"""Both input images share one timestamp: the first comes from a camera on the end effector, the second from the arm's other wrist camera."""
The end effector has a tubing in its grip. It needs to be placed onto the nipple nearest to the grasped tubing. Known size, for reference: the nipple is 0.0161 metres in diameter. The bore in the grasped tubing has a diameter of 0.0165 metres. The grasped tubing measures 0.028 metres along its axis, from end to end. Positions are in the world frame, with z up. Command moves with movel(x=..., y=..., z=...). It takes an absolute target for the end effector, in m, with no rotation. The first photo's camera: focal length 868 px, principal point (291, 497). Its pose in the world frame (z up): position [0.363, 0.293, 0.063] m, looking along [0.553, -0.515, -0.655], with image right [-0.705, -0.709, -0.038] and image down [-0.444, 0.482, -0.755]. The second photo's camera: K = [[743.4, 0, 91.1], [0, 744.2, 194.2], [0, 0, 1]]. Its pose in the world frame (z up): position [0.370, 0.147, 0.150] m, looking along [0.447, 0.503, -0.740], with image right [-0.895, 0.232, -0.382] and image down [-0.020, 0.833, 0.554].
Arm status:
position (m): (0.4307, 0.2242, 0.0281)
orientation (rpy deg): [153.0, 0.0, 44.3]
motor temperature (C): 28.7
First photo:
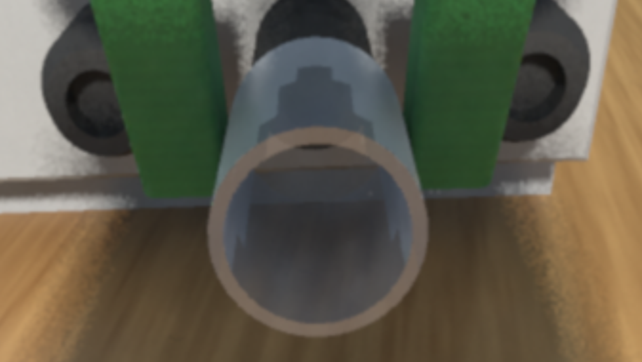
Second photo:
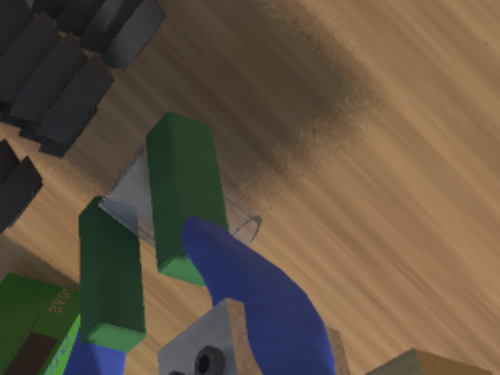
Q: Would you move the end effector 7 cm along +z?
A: movel(x=0.4307, y=0.2242, z=0.0981)
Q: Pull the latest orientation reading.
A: [153.0, 0.0, 44.3]
